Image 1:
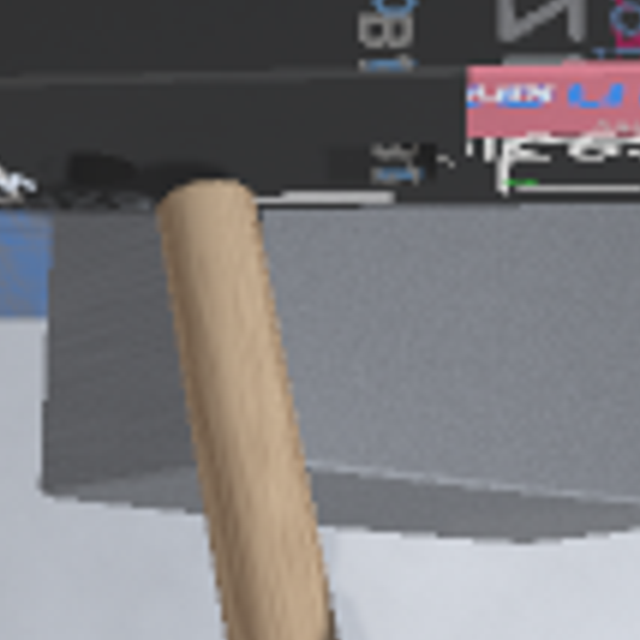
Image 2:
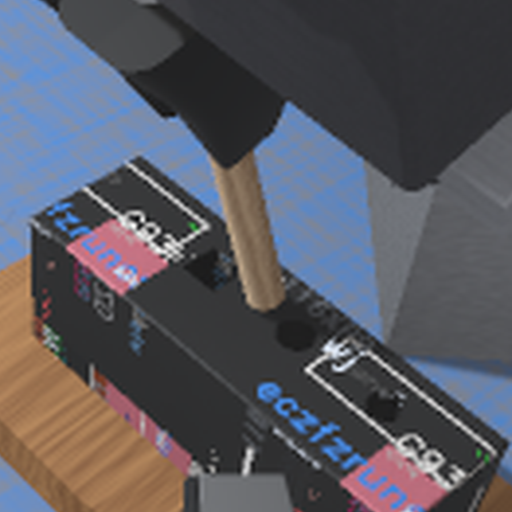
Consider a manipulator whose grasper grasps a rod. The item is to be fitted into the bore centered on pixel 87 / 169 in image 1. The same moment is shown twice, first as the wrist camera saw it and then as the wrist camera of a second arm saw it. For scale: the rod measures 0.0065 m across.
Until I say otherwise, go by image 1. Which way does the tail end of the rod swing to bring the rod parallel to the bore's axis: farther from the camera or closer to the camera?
farther

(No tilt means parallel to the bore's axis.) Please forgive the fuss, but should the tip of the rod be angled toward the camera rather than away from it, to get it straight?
Yes

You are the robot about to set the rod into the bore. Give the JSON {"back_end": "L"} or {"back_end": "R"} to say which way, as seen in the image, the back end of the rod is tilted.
{"back_end": "R"}

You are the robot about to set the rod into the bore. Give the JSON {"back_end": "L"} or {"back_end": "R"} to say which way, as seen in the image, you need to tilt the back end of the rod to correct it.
{"back_end": "L"}
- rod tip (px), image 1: (204, 200)
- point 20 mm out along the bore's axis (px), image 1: (75, 469)
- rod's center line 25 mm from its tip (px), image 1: (267, 558)
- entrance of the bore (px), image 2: (295, 335)
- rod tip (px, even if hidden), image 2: (266, 297)
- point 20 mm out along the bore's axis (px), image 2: (315, 247)
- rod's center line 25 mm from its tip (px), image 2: (239, 185)
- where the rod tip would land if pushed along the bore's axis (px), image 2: (265, 305)
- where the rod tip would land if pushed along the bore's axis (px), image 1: (205, 171)
